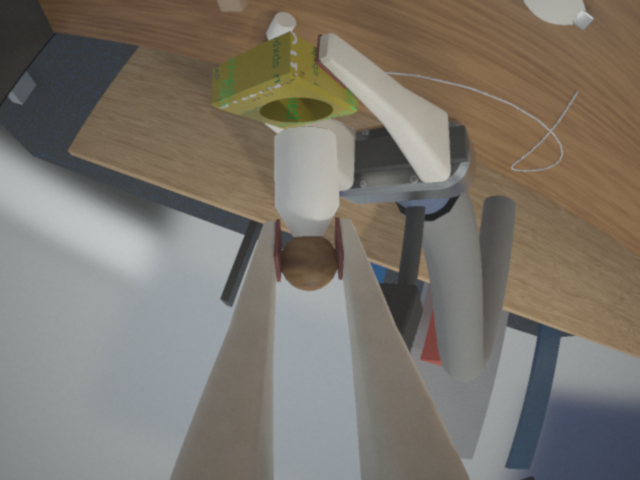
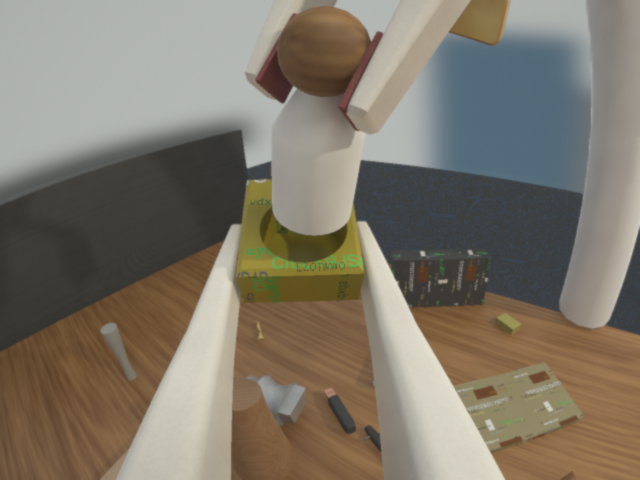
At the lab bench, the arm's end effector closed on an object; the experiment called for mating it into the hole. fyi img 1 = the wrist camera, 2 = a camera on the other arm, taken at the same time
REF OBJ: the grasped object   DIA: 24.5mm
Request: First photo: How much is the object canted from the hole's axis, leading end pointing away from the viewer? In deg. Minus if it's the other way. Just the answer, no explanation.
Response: 4
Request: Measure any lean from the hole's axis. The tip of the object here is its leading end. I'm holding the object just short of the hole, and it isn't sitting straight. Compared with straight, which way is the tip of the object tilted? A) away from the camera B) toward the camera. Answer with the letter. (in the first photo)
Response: A
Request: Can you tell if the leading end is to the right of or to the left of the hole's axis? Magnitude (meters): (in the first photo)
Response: Right, 0.0033 m
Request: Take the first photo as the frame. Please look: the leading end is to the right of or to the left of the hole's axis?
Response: Right
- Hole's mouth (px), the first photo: (296, 111)
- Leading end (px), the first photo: (305, 137)
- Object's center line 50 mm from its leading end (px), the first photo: (309, 263)
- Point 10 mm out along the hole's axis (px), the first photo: (296, 134)
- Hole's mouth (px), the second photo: (303, 226)
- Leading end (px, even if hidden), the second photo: (311, 207)
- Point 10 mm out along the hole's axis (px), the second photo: (303, 205)
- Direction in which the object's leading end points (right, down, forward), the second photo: [-0.06, 0.67, 0.74]
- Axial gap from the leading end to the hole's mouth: 0.0111 m
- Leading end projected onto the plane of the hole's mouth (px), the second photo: (311, 231)
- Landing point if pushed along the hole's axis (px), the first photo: (304, 111)
